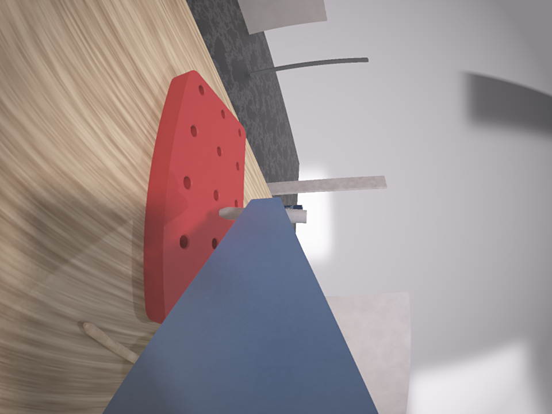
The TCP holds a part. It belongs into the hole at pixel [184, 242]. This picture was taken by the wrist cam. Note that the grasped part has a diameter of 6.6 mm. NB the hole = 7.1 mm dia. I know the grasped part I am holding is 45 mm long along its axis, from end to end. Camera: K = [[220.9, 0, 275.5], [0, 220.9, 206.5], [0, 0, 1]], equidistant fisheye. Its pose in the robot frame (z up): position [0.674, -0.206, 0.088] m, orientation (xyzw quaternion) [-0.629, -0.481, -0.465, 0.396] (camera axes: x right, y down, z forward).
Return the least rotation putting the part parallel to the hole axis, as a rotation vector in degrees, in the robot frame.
[2, -5, 0]
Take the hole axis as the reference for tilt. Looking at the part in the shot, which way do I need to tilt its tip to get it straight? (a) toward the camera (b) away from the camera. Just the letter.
b
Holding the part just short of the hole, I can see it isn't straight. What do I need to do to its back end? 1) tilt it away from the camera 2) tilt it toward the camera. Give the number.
2
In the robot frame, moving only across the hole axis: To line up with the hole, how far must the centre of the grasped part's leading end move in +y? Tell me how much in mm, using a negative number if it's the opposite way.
-14
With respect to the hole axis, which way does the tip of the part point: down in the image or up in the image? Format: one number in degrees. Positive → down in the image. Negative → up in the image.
-5
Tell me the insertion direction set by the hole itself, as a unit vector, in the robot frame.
[0.00, 0.00, -1.00]
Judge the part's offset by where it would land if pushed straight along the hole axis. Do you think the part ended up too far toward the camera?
No
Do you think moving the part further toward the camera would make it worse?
No
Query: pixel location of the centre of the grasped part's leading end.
(220, 213)
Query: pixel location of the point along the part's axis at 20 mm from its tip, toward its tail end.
(257, 214)
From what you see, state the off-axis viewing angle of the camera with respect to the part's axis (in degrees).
64
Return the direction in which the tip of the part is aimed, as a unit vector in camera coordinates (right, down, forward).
[-0.98, -0.03, 0.20]
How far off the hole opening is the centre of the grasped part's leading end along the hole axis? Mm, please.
17 mm
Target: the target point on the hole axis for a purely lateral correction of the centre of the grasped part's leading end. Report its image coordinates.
(211, 242)
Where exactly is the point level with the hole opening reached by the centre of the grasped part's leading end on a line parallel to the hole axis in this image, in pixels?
(195, 214)
